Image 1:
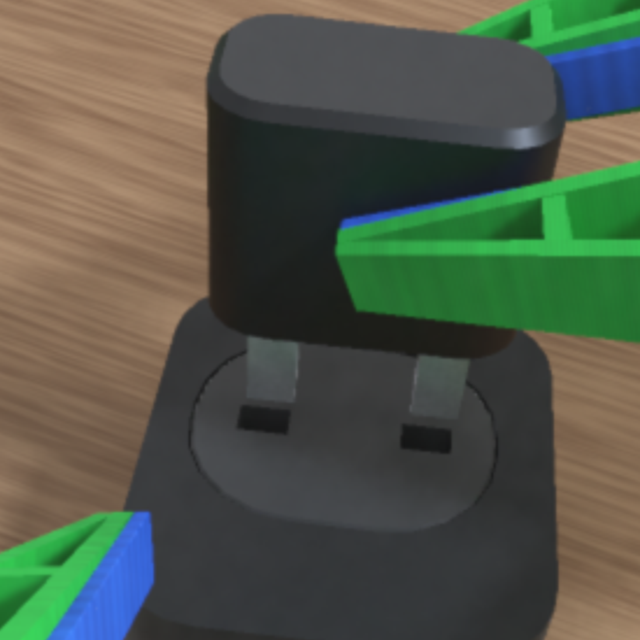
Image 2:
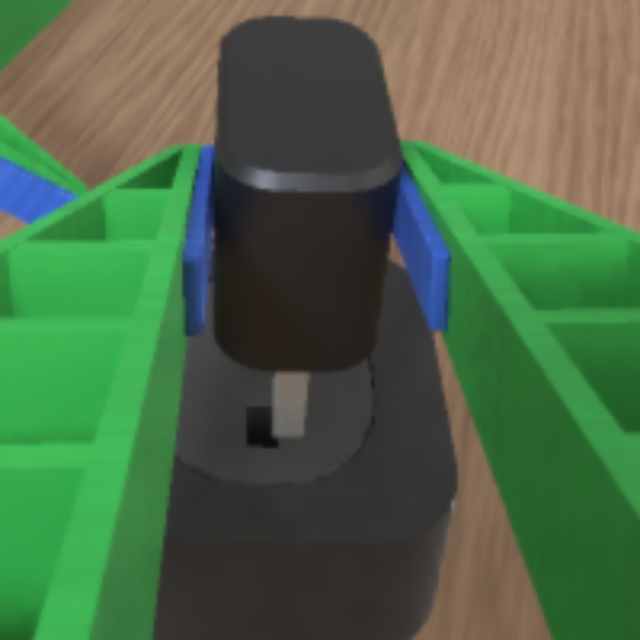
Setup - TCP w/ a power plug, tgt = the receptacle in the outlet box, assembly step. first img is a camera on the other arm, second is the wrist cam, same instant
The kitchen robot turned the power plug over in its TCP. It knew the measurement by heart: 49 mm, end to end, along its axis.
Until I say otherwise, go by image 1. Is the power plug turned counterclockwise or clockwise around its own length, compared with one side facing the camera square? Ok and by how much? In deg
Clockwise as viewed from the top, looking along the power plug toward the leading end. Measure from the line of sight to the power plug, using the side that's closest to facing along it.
Counterclockwise, 1°
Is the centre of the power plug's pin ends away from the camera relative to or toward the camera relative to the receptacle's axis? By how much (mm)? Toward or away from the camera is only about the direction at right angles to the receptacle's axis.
Away, 3.2 mm
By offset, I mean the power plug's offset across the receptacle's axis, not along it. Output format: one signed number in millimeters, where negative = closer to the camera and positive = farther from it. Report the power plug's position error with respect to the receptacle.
3.2
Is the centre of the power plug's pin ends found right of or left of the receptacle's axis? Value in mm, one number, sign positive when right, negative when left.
+0.7
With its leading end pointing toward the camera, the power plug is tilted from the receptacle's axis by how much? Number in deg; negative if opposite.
+1
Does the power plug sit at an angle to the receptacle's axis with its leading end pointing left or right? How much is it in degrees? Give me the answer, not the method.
0°
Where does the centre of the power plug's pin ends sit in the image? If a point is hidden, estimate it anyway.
(353, 401)
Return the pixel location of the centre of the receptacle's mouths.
(345, 429)
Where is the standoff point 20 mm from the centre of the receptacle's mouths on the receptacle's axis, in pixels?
(356, 319)
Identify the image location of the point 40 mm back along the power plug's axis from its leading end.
(381, 145)
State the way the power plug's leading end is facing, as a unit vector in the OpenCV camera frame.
[-0.09, 0.69, 0.72]
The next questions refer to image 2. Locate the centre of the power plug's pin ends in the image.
(284, 359)
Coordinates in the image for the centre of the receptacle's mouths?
(263, 366)
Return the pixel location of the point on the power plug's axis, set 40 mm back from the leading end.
(299, 146)
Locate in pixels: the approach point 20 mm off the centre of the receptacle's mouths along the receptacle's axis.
(264, 269)
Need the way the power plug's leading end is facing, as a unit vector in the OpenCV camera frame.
[-0.03, 0.84, 0.54]
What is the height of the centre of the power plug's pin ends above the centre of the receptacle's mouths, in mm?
2.3 mm
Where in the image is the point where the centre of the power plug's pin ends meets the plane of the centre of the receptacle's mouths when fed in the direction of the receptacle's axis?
(284, 370)
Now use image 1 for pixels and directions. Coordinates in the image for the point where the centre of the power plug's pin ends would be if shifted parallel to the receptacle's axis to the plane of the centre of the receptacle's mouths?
(352, 412)
